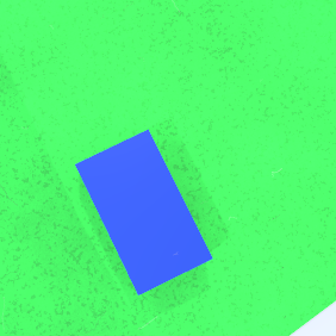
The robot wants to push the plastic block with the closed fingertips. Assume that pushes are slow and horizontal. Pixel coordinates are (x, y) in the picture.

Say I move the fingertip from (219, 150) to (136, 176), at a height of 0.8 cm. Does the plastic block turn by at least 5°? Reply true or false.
true
